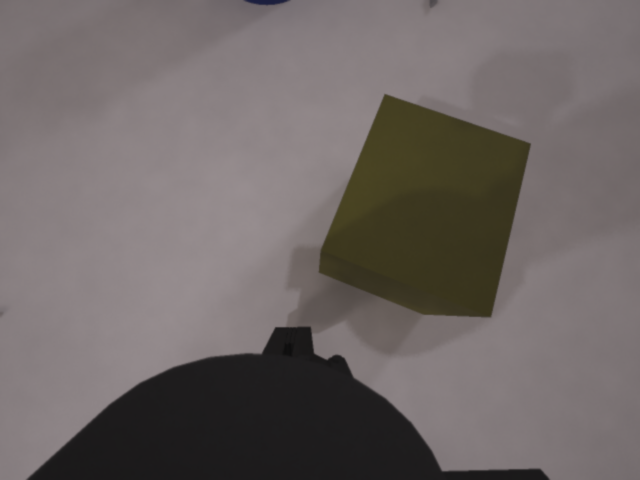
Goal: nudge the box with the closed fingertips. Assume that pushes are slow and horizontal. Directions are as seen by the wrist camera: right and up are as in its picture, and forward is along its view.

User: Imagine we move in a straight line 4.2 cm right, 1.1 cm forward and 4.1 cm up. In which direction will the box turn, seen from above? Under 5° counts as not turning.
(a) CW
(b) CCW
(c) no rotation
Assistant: c

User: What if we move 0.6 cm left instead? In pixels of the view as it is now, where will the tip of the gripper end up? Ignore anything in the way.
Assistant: (283, 335)
